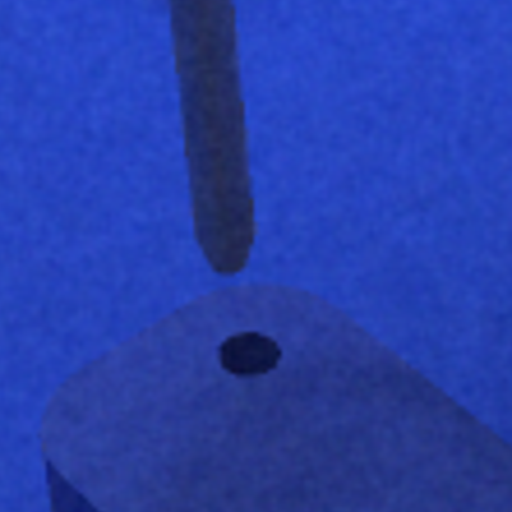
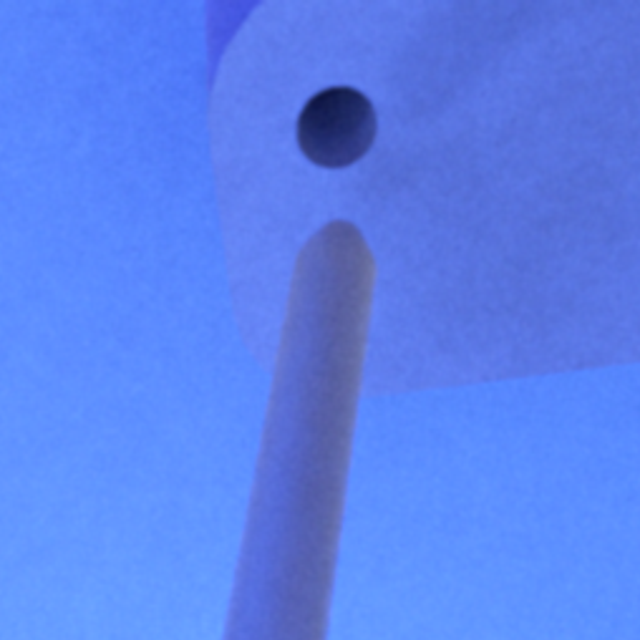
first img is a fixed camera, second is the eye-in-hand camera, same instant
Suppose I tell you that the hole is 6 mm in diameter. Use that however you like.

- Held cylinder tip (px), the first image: [228, 263]
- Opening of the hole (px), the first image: [249, 354]
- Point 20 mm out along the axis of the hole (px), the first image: [238, 192]
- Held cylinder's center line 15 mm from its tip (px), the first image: [213, 119]
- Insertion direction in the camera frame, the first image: [-0.02, 0.56, 0.83]
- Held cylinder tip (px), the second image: [339, 244]
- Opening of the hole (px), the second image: [336, 128]
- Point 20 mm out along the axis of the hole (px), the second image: [356, 300]
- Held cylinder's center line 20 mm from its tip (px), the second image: [310, 421]
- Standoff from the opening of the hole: 11.8 mm
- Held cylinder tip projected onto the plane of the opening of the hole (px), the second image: [328, 146]
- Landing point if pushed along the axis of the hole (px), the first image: [235, 357]
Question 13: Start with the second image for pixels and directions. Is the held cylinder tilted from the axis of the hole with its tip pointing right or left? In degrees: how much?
8° right
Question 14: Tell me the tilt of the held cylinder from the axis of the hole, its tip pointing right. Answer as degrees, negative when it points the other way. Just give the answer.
8
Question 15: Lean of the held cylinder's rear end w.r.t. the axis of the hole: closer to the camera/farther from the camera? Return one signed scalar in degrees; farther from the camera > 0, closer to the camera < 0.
-5
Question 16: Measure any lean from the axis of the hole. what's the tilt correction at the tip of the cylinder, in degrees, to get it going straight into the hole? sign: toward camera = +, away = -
+5°
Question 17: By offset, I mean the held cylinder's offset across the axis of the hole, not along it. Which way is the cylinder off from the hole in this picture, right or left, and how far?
Left, 0.7 mm
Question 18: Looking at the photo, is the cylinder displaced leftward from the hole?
Yes
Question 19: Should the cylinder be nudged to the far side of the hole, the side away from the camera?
No
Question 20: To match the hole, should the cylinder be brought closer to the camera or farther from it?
Closer
